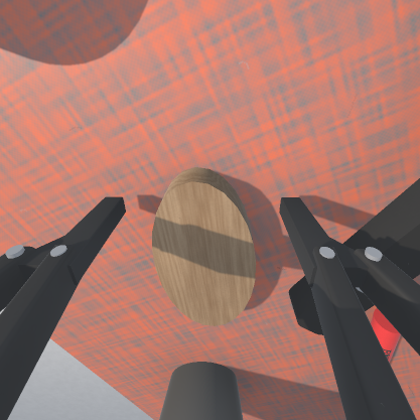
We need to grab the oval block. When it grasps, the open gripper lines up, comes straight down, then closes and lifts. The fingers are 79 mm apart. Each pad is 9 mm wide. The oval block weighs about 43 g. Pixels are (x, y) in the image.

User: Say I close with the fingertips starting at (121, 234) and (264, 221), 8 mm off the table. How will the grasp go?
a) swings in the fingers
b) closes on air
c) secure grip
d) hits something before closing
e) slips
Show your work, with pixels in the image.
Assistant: Way in: clear.
The fingers overlap it by 7 mm from their tips.
Width at the pads: 51 mm
Once gripped, the pads press on it about 10° from head-on.
Weight: about 43 g
Center of mass: (206, 255), 21 mm horizontally from the middle of where it's gripped
The pads can hold that.
Answer: c
